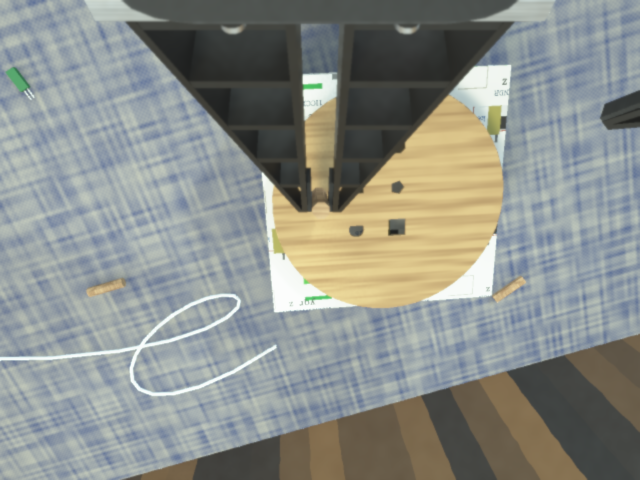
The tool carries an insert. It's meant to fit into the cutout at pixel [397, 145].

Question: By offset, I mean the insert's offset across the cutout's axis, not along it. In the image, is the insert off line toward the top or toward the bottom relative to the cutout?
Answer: Toward the bottom
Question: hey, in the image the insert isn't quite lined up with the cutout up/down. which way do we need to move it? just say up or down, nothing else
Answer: up
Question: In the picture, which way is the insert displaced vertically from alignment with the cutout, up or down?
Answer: Down
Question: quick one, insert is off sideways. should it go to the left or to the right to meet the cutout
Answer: to the right
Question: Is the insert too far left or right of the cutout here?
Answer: left
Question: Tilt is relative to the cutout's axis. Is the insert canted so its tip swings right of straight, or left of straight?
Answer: Right
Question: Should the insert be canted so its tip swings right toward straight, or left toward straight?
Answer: Left
